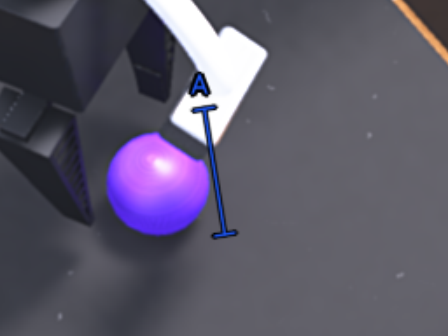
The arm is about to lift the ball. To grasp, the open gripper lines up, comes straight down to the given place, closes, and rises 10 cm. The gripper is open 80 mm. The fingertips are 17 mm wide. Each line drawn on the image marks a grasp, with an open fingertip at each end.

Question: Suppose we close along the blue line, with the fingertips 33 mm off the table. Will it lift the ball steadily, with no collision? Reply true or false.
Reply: false
